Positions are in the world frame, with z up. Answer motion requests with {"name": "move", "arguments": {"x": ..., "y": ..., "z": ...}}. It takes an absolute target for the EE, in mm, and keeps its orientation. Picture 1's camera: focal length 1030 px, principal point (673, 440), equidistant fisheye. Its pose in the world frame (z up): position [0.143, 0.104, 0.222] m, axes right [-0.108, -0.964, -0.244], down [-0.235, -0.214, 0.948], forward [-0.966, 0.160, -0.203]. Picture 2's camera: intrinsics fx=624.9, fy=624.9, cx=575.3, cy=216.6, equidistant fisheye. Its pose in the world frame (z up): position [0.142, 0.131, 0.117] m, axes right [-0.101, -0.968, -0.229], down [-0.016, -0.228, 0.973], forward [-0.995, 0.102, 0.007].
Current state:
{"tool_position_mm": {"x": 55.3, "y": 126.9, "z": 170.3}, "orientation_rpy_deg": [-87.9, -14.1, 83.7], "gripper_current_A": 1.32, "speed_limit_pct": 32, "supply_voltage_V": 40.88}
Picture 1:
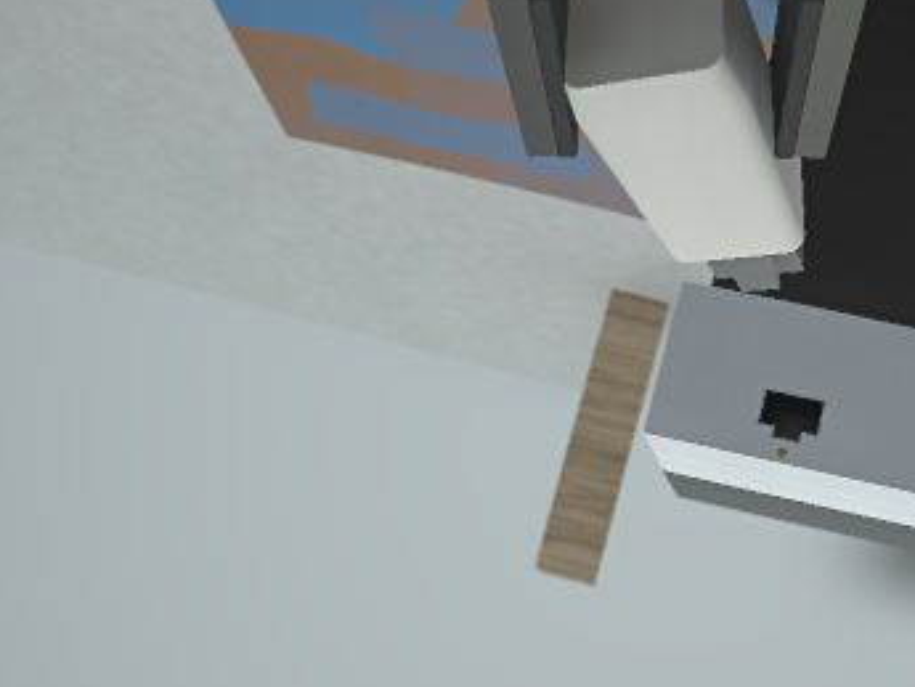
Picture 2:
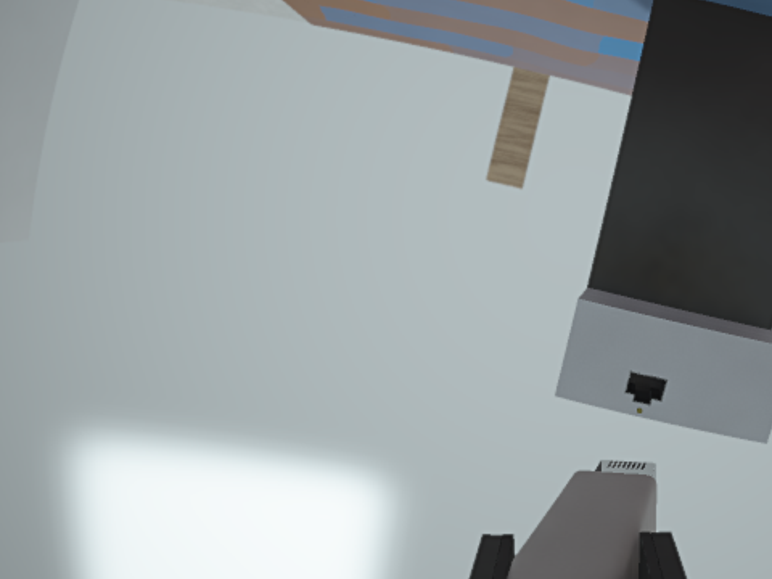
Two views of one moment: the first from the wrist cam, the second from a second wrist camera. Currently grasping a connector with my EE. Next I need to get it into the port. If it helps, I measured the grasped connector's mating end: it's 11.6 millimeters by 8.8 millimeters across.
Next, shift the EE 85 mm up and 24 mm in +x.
{"name": "move", "arguments": {"x": 79.3, "y": 126.9, "z": 255.3}}
